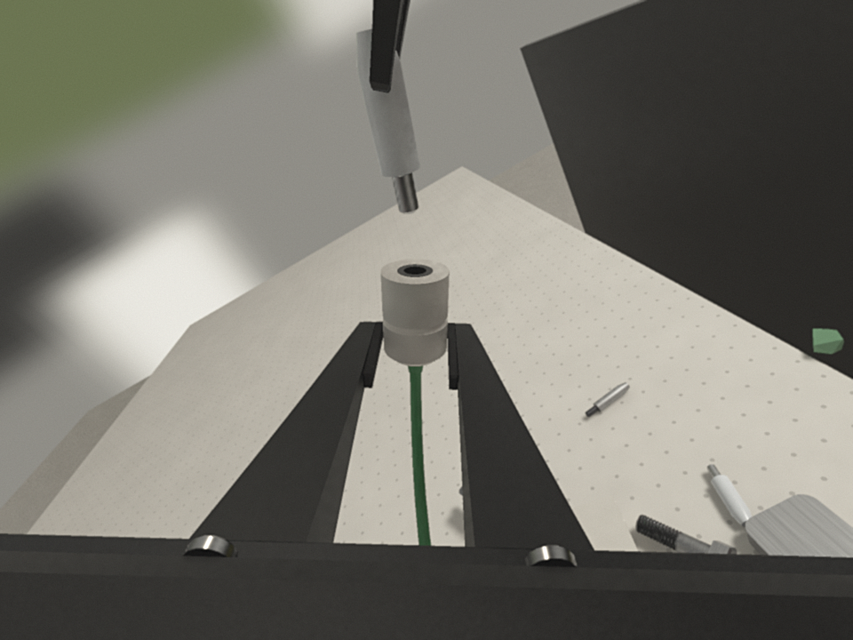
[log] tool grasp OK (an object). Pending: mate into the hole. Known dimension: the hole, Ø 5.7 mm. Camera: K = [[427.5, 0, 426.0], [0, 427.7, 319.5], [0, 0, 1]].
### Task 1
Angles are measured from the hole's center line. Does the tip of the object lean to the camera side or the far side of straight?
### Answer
It leans to the far side, by 6°.

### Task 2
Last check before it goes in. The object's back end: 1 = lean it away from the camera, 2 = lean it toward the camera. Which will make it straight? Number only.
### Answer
1

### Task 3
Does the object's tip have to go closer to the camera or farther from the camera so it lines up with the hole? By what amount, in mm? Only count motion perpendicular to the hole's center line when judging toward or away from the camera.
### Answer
closer, 15.6 mm

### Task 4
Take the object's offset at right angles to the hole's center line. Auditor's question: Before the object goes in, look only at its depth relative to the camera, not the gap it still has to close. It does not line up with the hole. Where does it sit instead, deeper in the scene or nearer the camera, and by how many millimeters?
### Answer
Deeper in the scene, 15.6 mm

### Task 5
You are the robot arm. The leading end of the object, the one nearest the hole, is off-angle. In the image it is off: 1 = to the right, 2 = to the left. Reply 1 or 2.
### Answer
1

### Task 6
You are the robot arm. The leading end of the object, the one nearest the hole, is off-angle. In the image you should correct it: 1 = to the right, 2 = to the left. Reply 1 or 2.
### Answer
2
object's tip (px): (409, 211)
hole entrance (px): (415, 270)
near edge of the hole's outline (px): (415, 274)
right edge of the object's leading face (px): (416, 210)
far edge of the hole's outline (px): (414, 266)
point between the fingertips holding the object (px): (382, 94)
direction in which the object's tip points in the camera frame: [0.18, 0.82, 0.54]
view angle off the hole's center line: 69°
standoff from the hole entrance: 10.9 mm
